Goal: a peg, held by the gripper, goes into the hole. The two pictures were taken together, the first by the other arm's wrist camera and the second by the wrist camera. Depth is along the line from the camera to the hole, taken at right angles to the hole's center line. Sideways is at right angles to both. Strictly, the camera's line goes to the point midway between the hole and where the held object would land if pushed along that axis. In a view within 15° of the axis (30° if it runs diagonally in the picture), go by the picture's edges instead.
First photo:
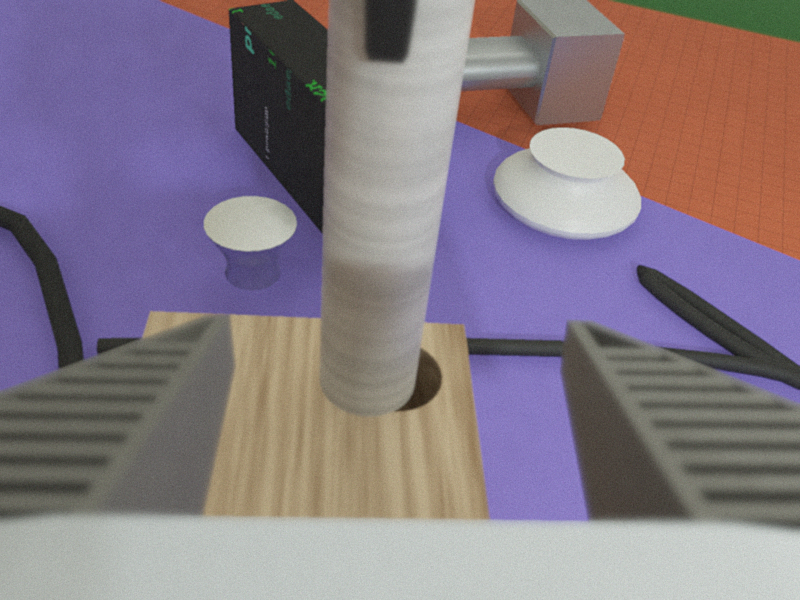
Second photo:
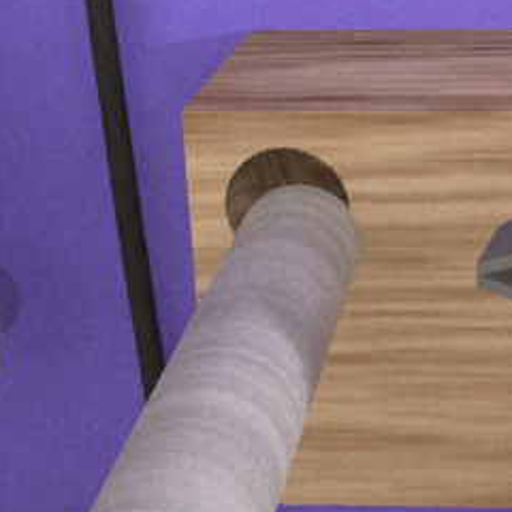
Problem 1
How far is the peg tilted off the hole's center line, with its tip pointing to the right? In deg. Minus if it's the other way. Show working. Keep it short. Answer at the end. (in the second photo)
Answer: Tip at [300, 241]
50 mm back along its center line: [216, 440]
If it were straight, that would be at [197, 440]
The difference has a component of 16.9 px to the right
At about 7.8 px/mm, that's 16.9 / 7.8 = 2.2 mm
Its back end leans asin(2.2 / 50) = 3° that way, so its tip points to the left
Answer: -3
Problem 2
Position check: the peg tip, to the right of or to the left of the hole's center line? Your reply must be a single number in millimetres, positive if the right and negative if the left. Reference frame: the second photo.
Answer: 4.7
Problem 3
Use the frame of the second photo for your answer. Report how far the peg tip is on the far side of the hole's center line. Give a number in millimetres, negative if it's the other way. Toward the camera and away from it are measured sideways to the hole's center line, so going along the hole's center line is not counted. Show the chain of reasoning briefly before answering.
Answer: The second photo: tip at [300, 241], hole at [287, 207]
The first photo: tip at [367, 378], hole at [394, 374]
Let g be the gap along the axis, d the offset away from the second photo's camera, and s the offset to the right in the second photo
s ≈ 4.7 mm
In the second photo it looks 3.7 mm out along the axis: 0.52 g + 0.86 d - 0.02 s = 3.7
In the first photo it looks -5.5 mm across the axis (right is positive): -0.92 d - 0.4 s = -5.5
Solving: g = 0.8 mm, d = 3.9 mm
Answer: 3.9
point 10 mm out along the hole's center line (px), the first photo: [397, 341]
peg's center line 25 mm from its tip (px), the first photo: [374, 293]
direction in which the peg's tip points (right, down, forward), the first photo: [-0.09, 0.71, 0.70]
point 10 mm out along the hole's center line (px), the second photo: [269, 237]
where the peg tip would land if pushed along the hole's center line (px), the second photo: [301, 239]
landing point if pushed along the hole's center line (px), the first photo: [367, 380]
